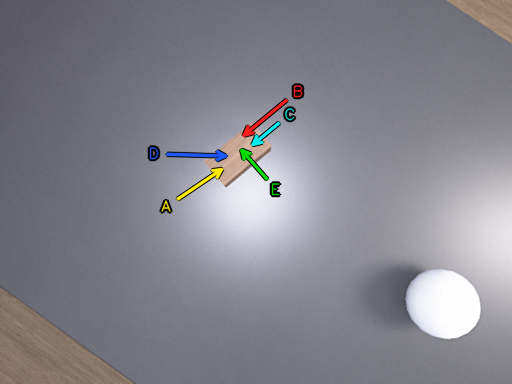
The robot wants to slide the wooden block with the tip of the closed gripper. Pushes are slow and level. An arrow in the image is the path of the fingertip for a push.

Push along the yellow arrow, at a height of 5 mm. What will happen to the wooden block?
It slides along with almost no turn.
